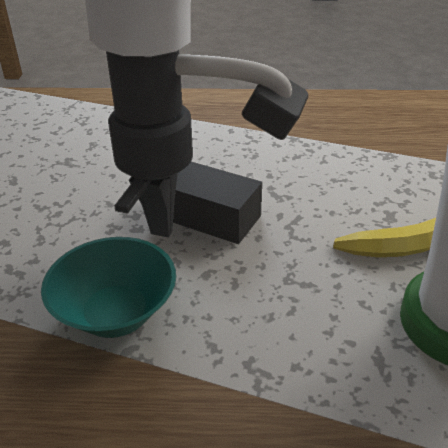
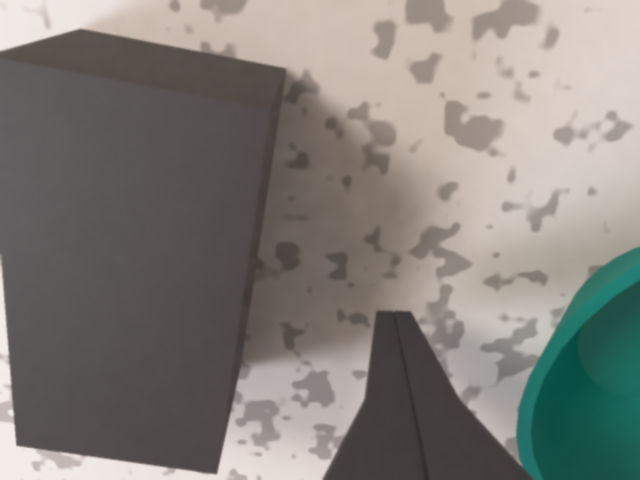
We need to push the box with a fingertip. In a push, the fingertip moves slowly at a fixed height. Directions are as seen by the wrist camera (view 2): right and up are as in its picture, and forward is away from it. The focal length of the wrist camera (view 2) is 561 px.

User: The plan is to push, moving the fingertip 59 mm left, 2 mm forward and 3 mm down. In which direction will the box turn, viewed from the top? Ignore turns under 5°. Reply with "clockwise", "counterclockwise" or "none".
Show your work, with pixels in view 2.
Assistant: The push goes from (391, 336) to (159, 345).
In view 2, it goes mostly left.
The center of mass is at (150, 258).
The push's line passes below the center of mass.
Pushing left, below the center of mass, turns it clockwise.
Answer: clockwise
